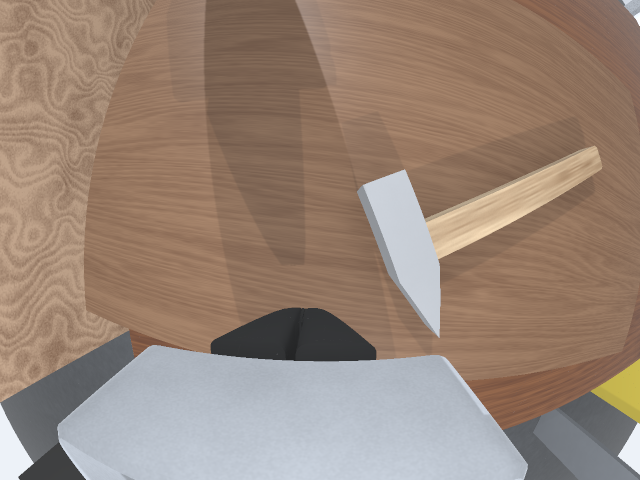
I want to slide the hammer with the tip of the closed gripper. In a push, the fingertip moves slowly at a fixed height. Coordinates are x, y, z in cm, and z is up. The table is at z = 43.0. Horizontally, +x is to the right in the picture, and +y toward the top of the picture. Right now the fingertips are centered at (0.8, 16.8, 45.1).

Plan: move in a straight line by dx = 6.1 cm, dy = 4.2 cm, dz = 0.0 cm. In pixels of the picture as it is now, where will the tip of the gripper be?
(414, 243)

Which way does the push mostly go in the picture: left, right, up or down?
right

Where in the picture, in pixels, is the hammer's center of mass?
(425, 236)

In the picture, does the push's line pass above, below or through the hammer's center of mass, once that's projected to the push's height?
Through it

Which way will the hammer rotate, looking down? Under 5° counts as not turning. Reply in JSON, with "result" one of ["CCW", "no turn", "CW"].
{"result": "no turn"}

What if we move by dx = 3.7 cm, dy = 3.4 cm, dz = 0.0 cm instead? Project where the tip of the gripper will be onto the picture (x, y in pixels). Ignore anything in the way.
(372, 258)

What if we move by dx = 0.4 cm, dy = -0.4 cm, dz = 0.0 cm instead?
(312, 325)

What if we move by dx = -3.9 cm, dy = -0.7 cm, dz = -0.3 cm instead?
(240, 326)
